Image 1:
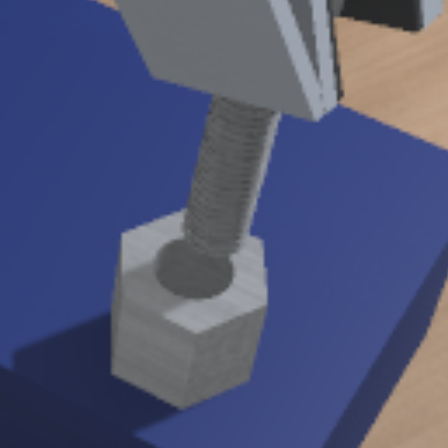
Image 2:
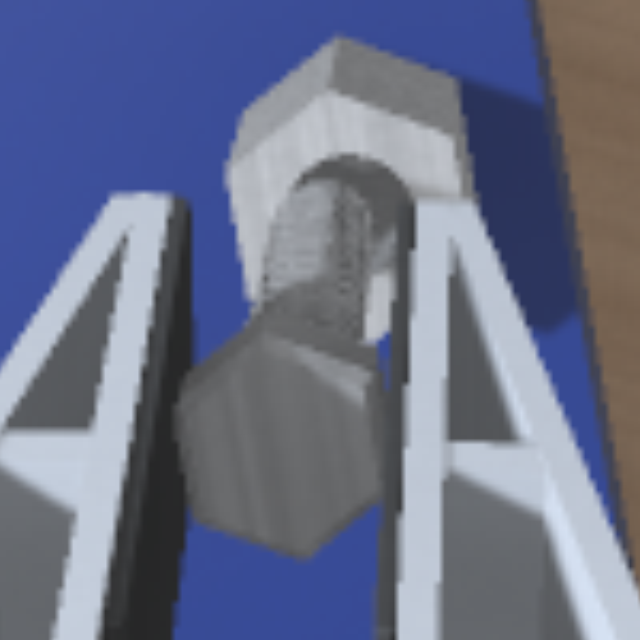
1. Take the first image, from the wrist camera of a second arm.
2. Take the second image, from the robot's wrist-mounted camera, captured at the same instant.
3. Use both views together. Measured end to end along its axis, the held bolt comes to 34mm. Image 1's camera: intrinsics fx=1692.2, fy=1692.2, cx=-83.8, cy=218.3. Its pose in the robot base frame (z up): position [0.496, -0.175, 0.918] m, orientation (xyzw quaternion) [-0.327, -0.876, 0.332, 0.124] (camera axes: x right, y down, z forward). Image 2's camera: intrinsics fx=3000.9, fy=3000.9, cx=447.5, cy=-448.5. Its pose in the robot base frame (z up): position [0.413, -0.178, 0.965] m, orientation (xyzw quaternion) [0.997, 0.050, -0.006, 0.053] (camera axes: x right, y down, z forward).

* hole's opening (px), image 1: (193, 268)
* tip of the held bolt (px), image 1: (214, 234)
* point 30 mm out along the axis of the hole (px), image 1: (239, 27)
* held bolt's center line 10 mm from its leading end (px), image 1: (232, 161)
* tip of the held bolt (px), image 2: (324, 230)
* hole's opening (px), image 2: (349, 217)
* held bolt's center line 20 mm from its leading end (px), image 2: (302, 348)
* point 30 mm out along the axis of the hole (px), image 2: (318, 421)
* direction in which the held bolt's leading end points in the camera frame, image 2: [0.01, -0.07, 1.00]
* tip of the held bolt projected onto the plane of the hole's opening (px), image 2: (328, 205)
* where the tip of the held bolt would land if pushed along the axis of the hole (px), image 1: (207, 265)
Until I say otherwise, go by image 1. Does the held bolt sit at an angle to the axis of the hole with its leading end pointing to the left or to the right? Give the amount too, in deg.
left, 2°
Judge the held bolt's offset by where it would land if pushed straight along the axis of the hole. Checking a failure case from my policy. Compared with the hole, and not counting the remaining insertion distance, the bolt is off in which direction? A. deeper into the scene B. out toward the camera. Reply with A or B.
A
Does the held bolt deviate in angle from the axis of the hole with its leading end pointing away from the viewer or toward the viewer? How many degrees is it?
away, 1°
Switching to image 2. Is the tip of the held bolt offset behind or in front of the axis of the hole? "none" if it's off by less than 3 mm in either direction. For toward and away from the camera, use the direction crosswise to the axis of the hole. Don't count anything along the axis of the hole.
none
